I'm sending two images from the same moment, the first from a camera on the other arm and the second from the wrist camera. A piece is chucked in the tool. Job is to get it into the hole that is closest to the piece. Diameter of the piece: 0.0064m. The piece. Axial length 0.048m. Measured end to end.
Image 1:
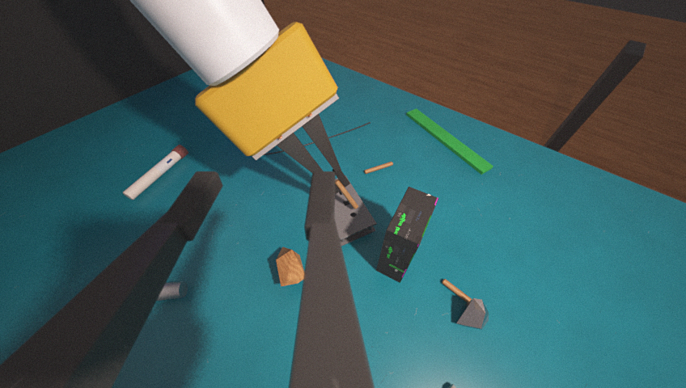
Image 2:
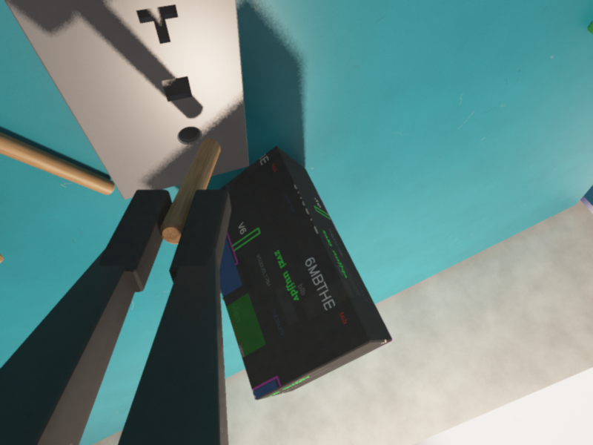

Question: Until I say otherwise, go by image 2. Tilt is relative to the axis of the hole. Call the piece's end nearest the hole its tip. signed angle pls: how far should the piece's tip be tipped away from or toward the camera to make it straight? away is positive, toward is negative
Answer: -27°
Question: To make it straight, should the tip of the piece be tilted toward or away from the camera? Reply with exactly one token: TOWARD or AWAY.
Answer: TOWARD
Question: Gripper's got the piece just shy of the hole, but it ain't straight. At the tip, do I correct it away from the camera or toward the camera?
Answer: Toward
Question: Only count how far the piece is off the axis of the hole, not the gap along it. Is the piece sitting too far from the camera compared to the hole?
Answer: No
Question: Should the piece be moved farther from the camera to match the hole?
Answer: Yes
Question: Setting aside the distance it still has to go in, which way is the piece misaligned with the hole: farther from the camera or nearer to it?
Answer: Nearer
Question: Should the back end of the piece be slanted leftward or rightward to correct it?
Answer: It should be slanted rightward.
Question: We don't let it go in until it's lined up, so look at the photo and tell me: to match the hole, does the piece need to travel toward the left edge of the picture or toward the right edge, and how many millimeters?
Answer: Toward the left edge, 5.4 mm
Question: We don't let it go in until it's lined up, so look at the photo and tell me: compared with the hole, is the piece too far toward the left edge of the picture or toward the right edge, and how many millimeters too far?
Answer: Toward the right edge, 5.4 mm
